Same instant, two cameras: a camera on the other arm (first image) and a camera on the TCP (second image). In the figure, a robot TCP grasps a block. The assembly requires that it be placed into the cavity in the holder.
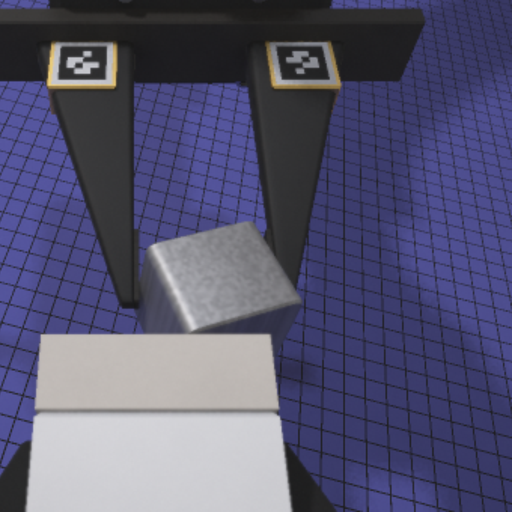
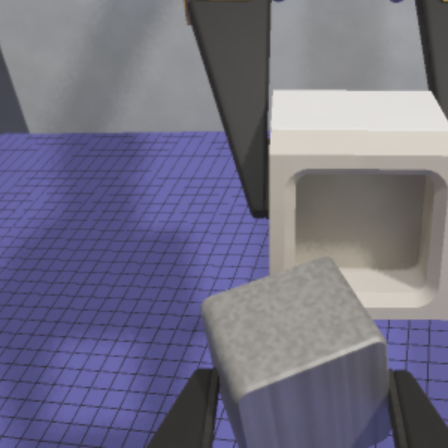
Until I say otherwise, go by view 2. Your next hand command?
Swing the block's tail end 20 degrees left and 8 degrees toward the camera, pivoting on its leading end. Roll it 8 degrees clockwise, as seen from its tail end. Shift the block 17.2 mm right and 10.7 mm toward the camera. Then slide it straight in.
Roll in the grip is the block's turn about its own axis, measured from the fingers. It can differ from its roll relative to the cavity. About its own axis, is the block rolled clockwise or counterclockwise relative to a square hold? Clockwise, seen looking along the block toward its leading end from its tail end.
Counterclockwise
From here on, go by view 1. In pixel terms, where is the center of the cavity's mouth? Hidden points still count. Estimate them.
[153, 373]
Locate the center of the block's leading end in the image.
[235, 350]
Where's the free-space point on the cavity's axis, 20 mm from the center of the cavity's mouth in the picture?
[151, 268]
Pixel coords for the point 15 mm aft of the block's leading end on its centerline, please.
[202, 287]
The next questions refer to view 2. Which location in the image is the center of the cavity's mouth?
[363, 240]
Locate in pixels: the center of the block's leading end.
[274, 325]
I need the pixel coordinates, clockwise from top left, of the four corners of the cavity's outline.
[295, 178], [438, 179], [427, 299], [294, 298]
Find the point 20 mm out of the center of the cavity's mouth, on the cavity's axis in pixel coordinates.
[376, 310]
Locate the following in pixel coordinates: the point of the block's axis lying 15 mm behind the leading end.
[306, 391]
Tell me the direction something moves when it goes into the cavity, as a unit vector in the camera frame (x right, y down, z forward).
[0.01, -0.34, 0.94]
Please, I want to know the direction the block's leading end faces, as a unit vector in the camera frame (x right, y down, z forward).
[-0.35, -0.42, 0.84]
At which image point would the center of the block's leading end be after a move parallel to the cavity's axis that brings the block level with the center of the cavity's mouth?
[275, 295]
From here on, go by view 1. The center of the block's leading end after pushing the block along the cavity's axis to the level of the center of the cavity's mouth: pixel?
[239, 395]
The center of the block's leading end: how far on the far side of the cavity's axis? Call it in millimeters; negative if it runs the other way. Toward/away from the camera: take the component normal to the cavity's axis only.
+13.5
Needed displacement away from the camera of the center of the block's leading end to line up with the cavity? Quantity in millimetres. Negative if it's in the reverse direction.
-13.5
